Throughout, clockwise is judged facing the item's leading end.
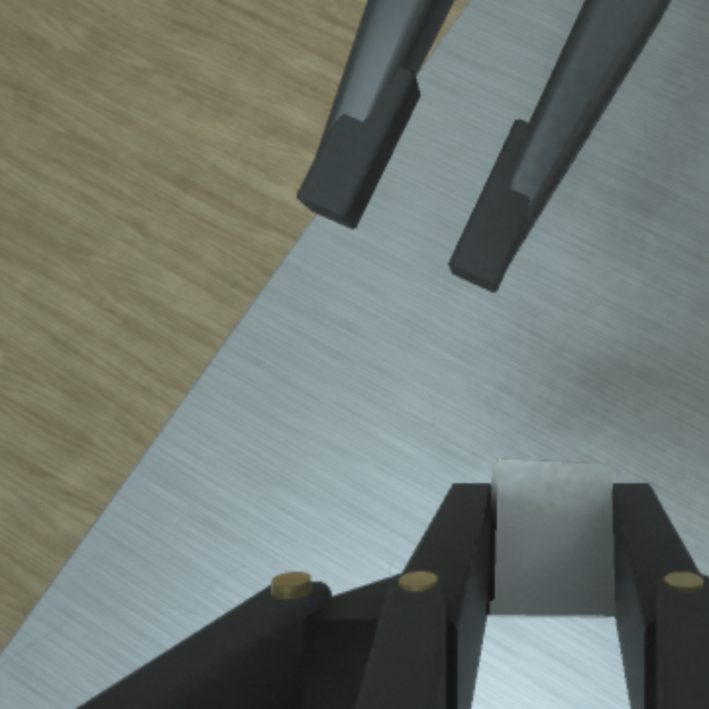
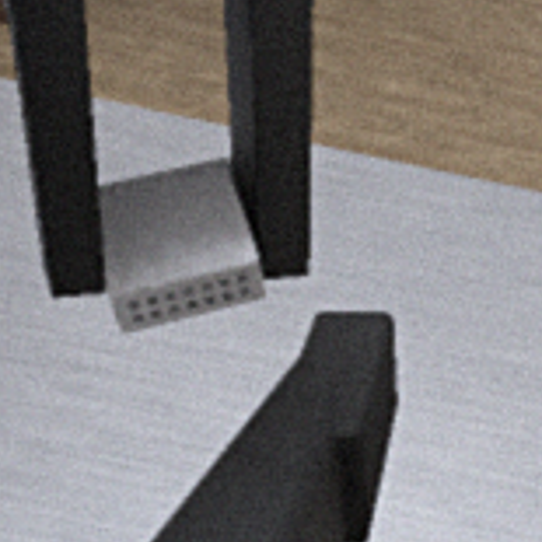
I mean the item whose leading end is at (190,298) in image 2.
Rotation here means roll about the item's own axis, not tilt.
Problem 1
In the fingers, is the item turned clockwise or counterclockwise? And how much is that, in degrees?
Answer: counterclockwise, 12°
